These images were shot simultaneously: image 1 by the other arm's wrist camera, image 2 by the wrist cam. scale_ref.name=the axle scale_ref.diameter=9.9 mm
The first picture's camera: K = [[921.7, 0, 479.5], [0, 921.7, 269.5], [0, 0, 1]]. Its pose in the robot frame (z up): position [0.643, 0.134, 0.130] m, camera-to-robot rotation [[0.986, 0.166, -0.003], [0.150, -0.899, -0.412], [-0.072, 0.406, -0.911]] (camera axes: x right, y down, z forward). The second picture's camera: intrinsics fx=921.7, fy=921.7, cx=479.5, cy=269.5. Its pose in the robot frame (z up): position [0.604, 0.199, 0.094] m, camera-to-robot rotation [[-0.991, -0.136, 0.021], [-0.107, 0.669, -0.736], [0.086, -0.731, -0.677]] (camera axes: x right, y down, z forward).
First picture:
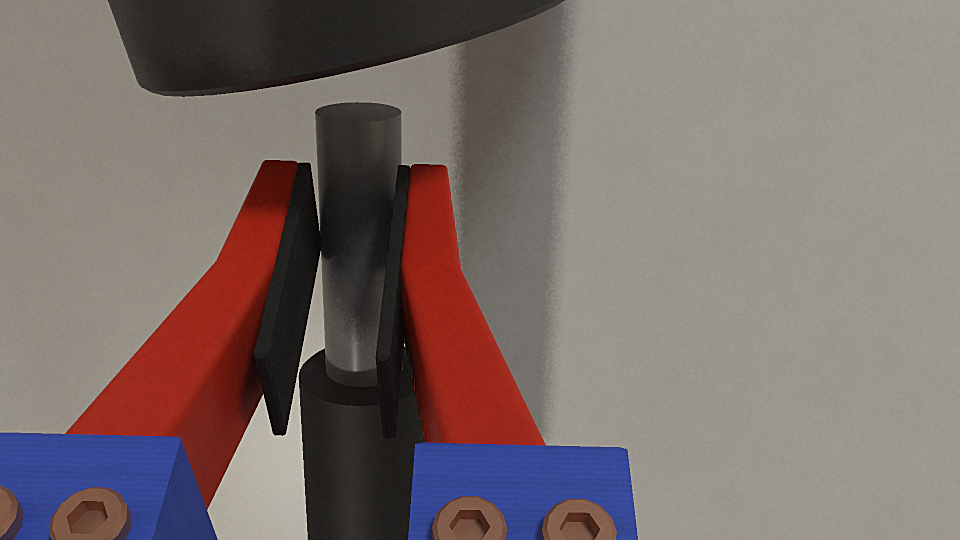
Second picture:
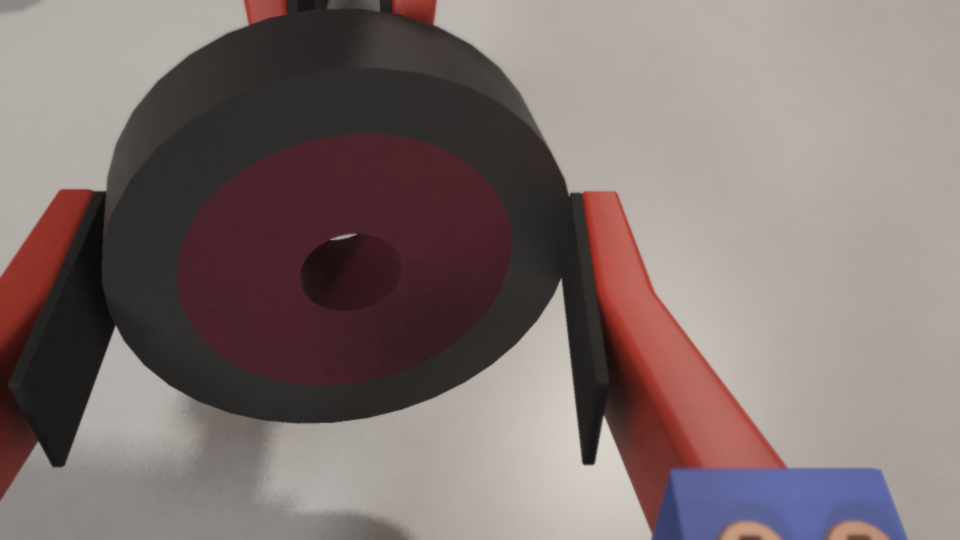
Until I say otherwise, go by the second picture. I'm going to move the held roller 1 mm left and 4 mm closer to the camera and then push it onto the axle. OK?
No. Tilt the held roller's tail end 12.9° left and 4.0° farther from the camera, pivoting on its leading end. Then make that move, and guide it straight on.
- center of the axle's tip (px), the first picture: [358, 111]
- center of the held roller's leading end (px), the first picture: [364, 29]
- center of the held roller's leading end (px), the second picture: [336, 203]
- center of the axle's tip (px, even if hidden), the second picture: [342, 131]
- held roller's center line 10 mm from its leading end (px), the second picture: [348, 257]
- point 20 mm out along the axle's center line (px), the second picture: [325, 239]
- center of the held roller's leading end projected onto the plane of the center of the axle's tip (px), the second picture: [342, 159]
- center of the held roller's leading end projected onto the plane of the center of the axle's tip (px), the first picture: [365, 103]
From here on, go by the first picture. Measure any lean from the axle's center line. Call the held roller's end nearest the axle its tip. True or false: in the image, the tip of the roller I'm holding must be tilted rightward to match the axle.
False
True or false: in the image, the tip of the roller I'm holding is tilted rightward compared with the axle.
True
